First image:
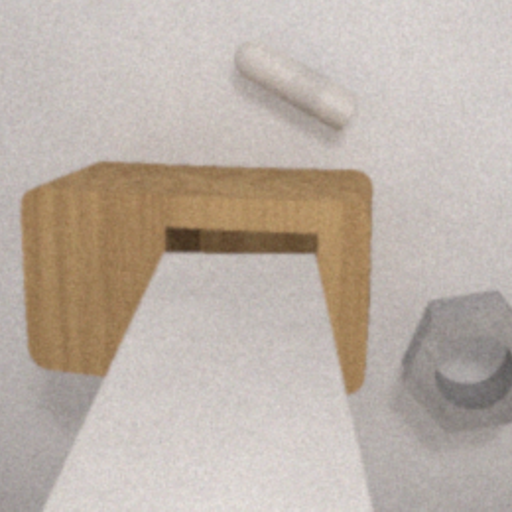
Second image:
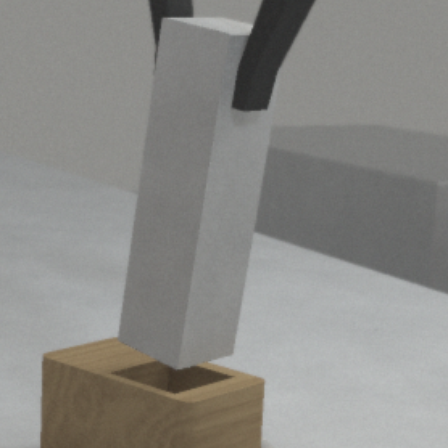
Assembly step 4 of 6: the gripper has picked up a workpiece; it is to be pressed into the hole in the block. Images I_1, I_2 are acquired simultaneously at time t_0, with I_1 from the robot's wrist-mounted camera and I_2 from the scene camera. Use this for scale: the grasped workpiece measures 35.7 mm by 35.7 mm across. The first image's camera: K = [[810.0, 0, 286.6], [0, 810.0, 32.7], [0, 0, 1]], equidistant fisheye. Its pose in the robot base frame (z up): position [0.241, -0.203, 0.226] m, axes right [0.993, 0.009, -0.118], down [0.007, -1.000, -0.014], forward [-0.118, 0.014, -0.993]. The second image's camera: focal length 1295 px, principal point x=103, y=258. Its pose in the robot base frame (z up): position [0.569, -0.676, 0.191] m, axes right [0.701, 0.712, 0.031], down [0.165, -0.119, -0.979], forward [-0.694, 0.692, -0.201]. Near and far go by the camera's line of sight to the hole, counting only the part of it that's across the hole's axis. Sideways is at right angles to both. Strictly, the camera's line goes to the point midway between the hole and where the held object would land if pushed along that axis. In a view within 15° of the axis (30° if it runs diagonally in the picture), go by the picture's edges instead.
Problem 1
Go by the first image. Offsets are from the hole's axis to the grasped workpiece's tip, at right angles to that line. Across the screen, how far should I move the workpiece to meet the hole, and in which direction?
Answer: 2 mm to the left

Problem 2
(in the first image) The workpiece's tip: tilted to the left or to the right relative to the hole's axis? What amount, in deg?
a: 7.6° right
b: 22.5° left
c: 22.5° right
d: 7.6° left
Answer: d

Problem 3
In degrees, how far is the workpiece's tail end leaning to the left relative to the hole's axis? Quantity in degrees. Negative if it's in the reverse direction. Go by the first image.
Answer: -7.6

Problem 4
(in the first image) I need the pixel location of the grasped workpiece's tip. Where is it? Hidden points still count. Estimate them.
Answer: x=239, y=323

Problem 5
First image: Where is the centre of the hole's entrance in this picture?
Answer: x=240, y=303

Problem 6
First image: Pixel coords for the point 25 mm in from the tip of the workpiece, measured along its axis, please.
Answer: x=235, y=363

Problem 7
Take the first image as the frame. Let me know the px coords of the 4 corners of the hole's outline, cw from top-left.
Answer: x=165, y=226, x=317, y=233, x=315, y=377, x=168, y=367

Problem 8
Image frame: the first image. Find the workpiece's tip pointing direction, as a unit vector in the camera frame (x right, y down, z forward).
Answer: [-0.02, 0.00, 1.00]

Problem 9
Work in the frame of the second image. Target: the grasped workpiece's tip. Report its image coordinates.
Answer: x=175, y=348

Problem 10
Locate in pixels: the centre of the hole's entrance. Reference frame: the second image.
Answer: x=171, y=374

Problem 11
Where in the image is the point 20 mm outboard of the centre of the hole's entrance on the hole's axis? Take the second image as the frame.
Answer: x=173, y=330

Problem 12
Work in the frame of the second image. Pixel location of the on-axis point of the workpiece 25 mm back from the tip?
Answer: x=183, y=294

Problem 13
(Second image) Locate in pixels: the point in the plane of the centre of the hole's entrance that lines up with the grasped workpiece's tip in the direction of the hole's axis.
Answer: x=173, y=376

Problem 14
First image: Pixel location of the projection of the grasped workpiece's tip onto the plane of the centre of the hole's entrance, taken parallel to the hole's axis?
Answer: x=248, y=307
